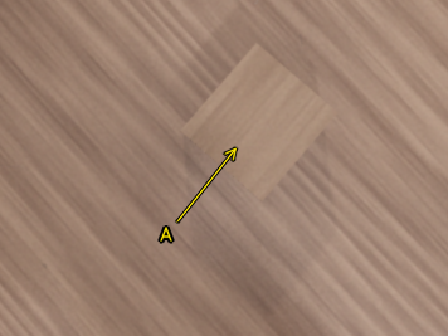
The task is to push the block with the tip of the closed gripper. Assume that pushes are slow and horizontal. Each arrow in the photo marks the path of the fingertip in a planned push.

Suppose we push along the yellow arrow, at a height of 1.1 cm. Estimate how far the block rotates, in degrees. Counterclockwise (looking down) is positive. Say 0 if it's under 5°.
0
